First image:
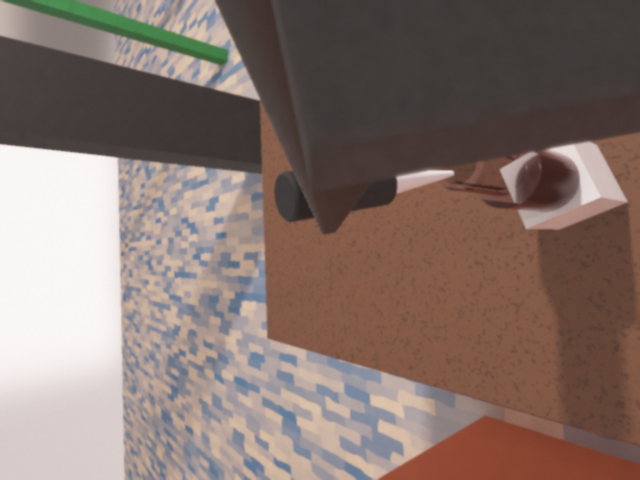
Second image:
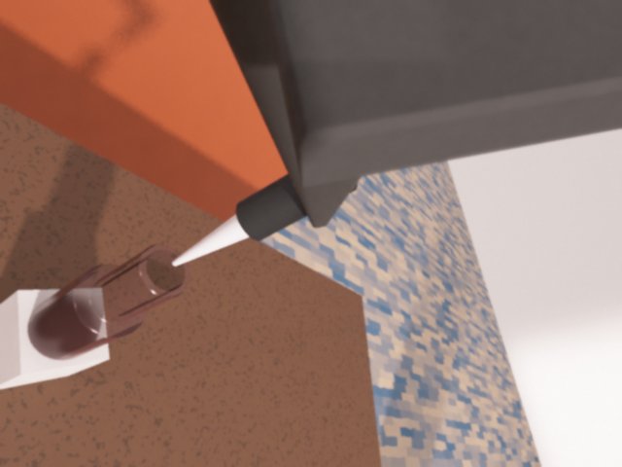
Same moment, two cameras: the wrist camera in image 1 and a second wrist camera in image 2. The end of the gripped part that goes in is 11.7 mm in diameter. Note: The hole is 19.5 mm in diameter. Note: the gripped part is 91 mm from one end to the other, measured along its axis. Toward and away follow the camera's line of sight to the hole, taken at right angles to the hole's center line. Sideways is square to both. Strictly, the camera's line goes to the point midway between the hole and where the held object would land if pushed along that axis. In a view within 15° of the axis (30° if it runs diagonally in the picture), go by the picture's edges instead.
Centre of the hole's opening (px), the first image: [457, 163]
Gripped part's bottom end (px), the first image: [452, 173]
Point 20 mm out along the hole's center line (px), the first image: [433, 158]
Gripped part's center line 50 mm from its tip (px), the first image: [371, 185]
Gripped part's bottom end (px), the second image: [174, 263]
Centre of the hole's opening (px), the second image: [166, 270]
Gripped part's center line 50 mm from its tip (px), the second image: [261, 215]
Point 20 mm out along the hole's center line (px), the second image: [193, 254]
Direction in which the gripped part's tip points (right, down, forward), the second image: [-0.85, 0.43, 0.31]
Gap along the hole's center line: 0 mm
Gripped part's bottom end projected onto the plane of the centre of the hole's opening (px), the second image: [173, 263]
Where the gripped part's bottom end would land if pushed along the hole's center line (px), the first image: [452, 173]

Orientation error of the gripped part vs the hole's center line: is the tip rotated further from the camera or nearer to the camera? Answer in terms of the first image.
Nearer

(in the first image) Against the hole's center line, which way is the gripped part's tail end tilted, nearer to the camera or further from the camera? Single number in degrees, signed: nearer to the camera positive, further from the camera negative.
-5.7

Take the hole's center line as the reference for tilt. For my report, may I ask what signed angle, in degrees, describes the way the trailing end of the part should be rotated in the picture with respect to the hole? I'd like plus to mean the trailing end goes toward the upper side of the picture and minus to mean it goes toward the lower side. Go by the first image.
+12.1°

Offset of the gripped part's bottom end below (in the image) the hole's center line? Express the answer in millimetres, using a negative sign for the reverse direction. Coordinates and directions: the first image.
5

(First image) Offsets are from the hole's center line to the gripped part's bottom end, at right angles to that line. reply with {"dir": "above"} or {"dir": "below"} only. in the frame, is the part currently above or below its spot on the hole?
{"dir": "below"}

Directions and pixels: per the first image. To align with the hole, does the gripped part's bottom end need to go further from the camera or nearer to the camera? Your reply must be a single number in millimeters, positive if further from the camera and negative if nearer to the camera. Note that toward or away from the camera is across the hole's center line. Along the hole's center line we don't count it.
-1

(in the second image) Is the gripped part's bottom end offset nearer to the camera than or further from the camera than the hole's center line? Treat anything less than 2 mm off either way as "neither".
Further

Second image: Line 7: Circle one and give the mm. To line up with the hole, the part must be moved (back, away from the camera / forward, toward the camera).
Forward, toward the camera, 5 mm
